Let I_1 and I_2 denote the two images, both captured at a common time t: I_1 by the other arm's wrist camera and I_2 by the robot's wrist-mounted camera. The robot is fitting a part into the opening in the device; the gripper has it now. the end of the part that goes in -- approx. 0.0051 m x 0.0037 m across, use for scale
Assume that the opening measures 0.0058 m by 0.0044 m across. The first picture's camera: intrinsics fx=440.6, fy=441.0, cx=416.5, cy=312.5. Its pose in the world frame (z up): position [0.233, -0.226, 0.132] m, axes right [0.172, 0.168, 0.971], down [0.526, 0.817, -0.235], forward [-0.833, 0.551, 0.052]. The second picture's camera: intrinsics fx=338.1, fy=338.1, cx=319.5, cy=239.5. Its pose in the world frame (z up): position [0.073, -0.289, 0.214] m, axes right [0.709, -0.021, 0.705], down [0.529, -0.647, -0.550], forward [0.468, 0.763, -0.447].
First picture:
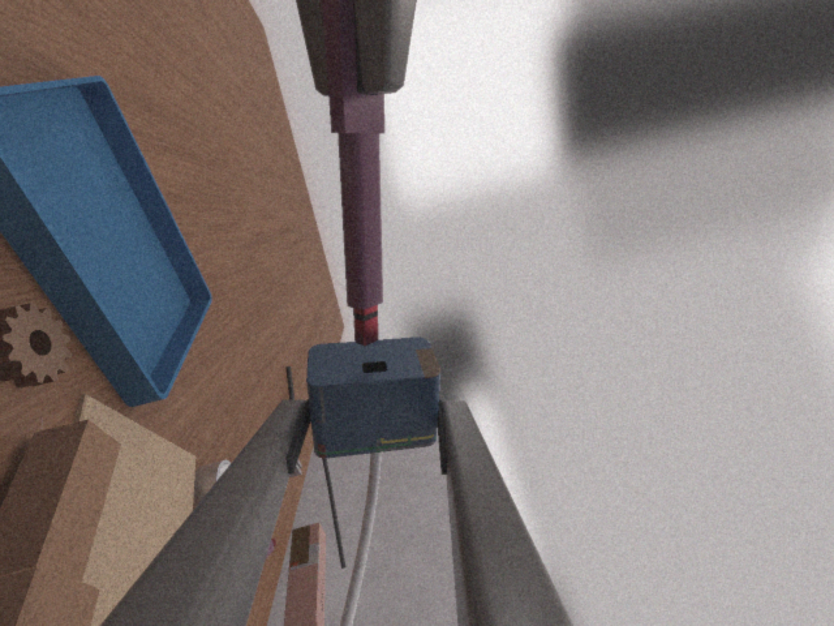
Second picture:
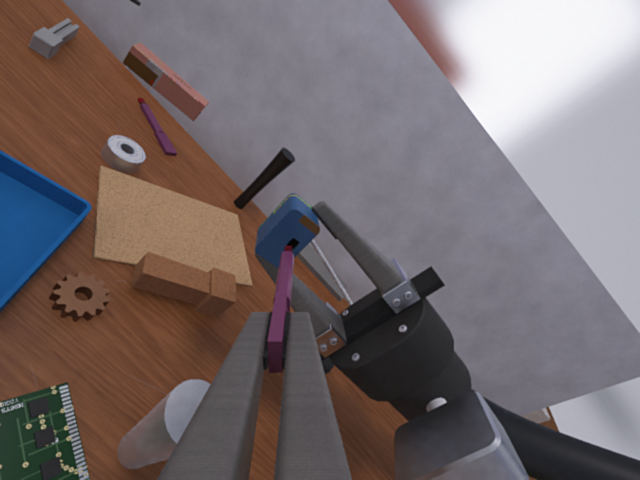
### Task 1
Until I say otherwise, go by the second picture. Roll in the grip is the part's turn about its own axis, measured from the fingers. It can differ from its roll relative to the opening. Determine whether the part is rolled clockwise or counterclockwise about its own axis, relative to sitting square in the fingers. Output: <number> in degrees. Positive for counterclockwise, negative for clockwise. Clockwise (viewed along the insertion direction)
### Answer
0

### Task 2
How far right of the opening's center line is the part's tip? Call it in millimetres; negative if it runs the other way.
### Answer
-2.5

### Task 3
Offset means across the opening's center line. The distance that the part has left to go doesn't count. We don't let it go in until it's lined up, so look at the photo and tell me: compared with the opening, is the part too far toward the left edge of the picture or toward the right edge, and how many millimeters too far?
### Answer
Toward the left edge, 2.5 mm

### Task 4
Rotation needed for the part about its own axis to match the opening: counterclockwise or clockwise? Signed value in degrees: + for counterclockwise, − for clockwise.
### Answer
-42

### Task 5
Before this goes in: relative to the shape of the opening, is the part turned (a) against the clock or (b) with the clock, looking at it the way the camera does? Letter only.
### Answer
a

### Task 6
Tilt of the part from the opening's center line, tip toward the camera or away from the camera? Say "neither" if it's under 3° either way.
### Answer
away

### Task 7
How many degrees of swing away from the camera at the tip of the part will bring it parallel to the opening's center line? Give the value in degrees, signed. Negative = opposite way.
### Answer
-4
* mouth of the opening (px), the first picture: (374,367)
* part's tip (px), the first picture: (366,341)
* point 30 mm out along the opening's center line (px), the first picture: (371,252)
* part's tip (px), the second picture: (288,250)
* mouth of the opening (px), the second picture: (292,244)
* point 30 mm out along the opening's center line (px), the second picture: (295,276)
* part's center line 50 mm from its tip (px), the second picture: (281,309)
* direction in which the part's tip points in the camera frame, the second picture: [-0.03, -0.41, 0.91]
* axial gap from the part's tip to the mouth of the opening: 6.5 mm
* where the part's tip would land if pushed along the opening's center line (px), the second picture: (288,244)
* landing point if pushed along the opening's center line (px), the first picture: (367,363)

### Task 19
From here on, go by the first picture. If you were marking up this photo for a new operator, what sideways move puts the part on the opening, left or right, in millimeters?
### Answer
Right, 1.7 mm
